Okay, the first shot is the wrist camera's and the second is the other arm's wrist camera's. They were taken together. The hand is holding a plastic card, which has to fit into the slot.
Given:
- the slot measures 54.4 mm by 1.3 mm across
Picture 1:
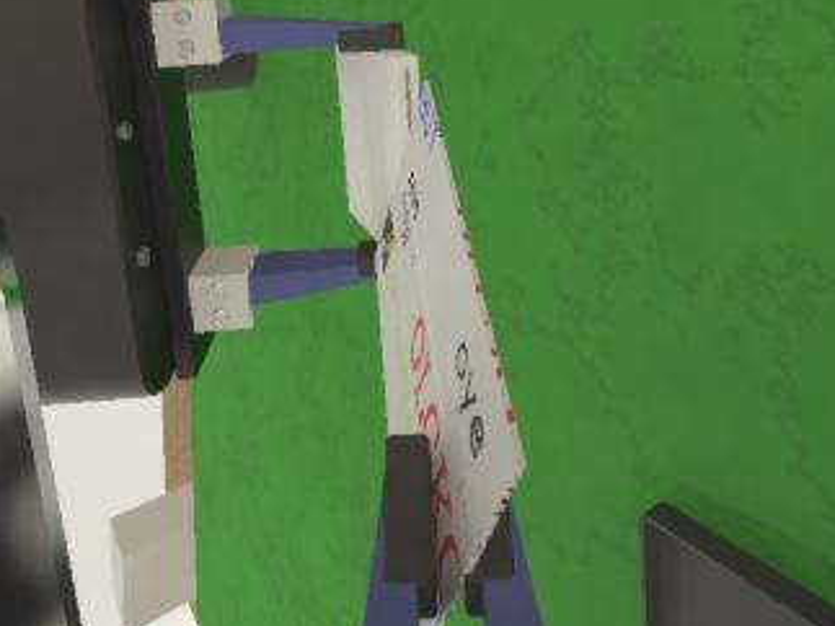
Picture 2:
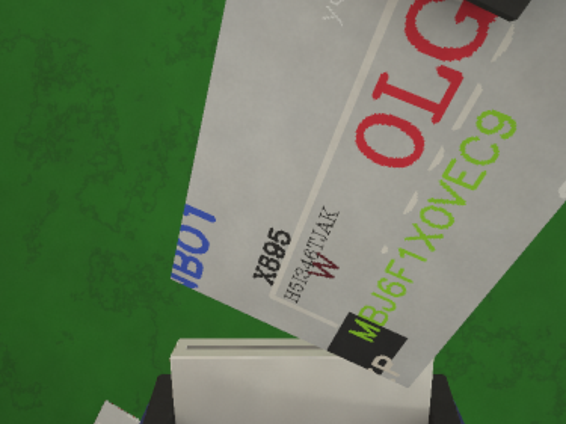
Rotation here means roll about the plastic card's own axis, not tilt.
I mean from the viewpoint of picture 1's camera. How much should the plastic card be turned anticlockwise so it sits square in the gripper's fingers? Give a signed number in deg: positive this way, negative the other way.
+16
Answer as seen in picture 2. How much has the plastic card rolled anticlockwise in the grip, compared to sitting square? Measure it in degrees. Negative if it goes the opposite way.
-16
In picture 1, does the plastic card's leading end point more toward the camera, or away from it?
Away
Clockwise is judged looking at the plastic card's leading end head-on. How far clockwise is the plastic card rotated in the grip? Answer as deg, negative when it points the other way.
-16
